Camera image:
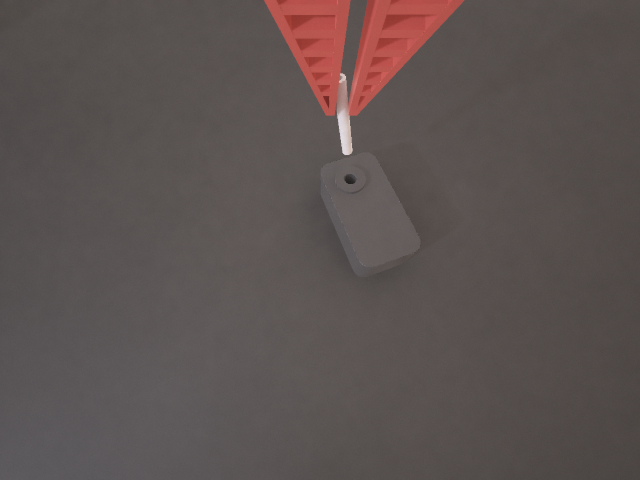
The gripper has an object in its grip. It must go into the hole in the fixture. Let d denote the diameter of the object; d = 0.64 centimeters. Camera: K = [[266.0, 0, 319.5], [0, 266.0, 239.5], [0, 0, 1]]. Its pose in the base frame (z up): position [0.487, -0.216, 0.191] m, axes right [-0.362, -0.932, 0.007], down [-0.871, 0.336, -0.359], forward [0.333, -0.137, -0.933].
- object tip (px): (347, 151)
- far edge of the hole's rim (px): (351, 173)
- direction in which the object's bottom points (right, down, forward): [0.17, 0.35, 0.92]
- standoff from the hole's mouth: 21.1 mm
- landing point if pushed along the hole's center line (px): (344, 170)

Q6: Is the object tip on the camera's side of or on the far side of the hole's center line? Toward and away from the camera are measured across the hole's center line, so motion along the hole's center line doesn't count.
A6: far side

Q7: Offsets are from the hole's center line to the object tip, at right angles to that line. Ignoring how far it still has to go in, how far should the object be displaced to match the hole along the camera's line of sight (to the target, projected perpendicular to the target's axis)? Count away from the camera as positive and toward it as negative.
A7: -5.8 mm

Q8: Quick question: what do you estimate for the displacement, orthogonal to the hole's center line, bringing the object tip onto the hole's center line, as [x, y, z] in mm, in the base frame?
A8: [-7.7, -1.4, 0.0]

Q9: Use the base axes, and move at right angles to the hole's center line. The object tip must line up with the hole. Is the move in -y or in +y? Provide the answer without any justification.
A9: -y

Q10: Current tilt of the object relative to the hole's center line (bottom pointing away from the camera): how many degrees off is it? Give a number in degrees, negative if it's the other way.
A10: 2

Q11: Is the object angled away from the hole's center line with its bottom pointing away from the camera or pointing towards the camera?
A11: away

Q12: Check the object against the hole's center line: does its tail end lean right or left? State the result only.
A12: left

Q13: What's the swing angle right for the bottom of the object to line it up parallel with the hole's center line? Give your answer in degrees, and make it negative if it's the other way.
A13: -10

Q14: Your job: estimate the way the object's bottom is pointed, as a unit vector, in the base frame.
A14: [-0.06, -0.17, -0.98]

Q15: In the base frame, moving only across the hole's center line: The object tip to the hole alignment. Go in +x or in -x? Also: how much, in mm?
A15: -x, 7.7 mm
